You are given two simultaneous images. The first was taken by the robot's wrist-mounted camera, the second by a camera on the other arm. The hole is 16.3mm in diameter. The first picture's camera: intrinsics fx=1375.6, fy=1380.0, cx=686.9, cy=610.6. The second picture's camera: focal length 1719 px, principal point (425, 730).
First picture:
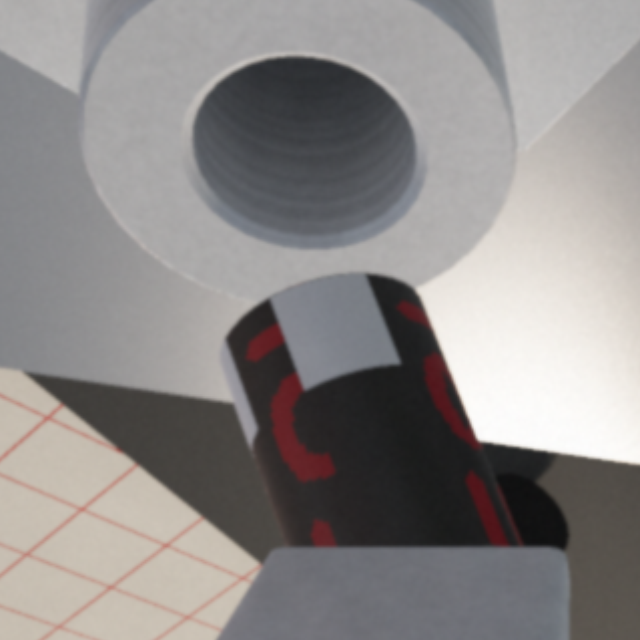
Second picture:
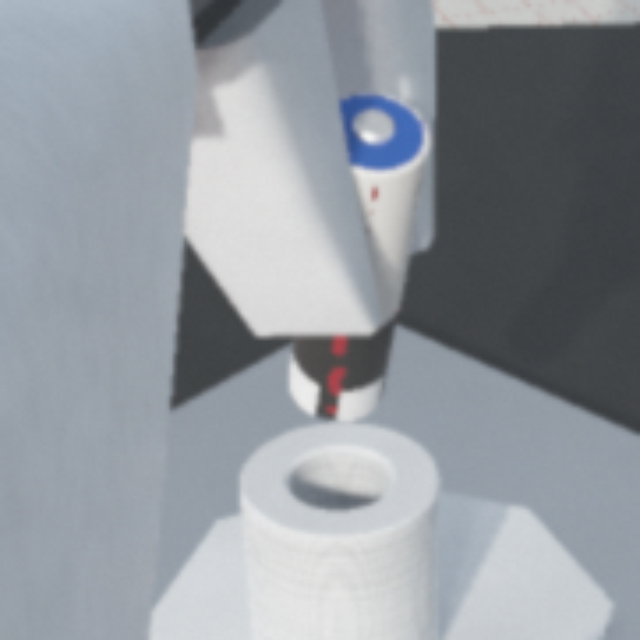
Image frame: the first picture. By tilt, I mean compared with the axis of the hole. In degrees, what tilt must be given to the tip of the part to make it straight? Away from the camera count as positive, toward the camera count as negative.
+14°

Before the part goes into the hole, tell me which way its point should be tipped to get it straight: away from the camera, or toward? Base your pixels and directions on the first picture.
Away

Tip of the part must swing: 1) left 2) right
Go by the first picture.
2

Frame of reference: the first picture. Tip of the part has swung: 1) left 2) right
1
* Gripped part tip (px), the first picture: (322, 332)
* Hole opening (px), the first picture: (307, 158)
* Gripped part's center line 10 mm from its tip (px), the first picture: (371, 458)
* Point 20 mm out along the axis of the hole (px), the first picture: (316, 354)
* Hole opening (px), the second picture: (339, 477)
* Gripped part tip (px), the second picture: (336, 384)
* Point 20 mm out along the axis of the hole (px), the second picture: (335, 366)
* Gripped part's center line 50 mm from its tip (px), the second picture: (373, 131)
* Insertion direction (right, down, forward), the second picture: [0.00, 0.73, 0.69]
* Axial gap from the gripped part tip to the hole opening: 17 mm
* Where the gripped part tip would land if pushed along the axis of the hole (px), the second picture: (340, 480)
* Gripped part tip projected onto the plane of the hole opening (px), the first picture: (313, 165)

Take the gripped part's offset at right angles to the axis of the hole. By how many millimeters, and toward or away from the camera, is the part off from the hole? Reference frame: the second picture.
1 mm toward the camera.

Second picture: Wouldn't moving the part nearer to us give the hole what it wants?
No
